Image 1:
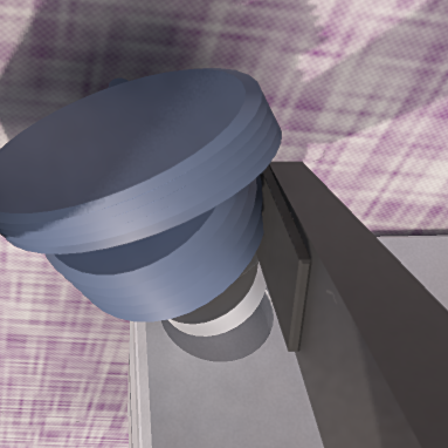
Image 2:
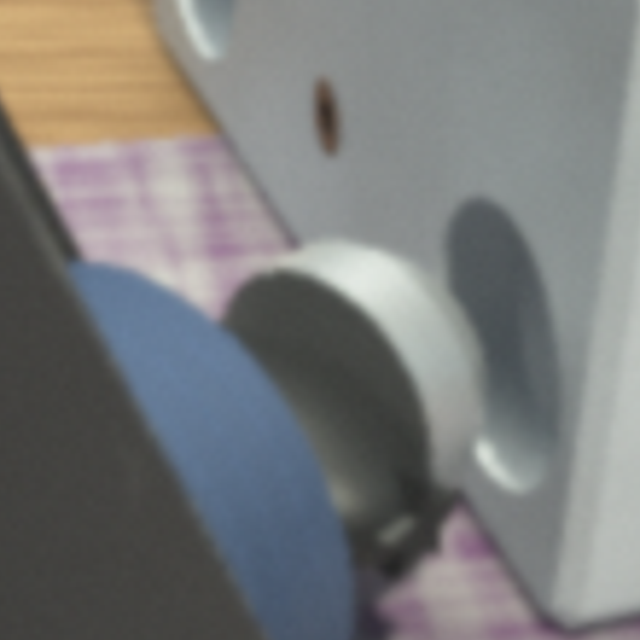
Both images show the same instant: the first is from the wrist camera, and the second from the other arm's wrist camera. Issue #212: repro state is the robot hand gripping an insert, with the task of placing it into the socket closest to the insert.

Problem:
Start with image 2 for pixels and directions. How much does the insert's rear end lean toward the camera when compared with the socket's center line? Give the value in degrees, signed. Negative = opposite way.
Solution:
22

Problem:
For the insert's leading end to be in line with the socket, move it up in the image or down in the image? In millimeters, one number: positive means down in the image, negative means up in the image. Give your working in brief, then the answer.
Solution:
Tip at (404, 354), socket at (496, 345)
Gap along the axis ≈ 9.4 mm
Pushed straight in, it lands at (498, 336)
Its miss has a component of 8.0 px up in the image
Scale that way ≈ 10.77 px/mm
Offset = 8.0 / 10.77 = 0.7 mm
Answer: 0.7

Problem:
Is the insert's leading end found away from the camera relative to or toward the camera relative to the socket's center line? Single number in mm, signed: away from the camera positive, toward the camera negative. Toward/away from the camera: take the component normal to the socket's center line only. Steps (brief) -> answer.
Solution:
Image 2: tip at (404, 354), socket at (496, 345)
Image 1: tip at (219, 292), socket at (216, 309)
Let g be the gap along the axis, d the offset away from image 2's camera, and s the offset downward in image 2
s ≈ -0.7 mm
In image 2 it looks 8.3 mm out along the axis: 0.93 g + 0.38 d = 8.3
In image 1 it looks 0.1 mm across the axis (right is positive): 0.6 d - 0.8 s = 0.1
Solving: g = 9.2 mm, d = -0.8 mm
Answer: -0.8

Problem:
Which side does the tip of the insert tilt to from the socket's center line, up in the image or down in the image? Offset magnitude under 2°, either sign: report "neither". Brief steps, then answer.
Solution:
Tip at (404, 354)
20 mm back along its center line: (252, 445)
If it were straight, that would be at (197, 392)
The difference has a component of 61.2 px down in the image
At about 11.32 px/mm, that's 61.2 / 11.32 = 5.4 mm
Its rear end leans asin(5.4 / 20) = 16° that way, so its tip points up in the image
Answer: Up

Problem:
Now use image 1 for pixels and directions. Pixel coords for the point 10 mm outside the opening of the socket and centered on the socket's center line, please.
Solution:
(220, 287)

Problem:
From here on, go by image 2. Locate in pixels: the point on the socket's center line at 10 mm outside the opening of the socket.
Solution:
(396, 363)

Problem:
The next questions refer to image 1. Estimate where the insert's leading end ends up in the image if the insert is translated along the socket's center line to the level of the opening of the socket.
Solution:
(215, 313)
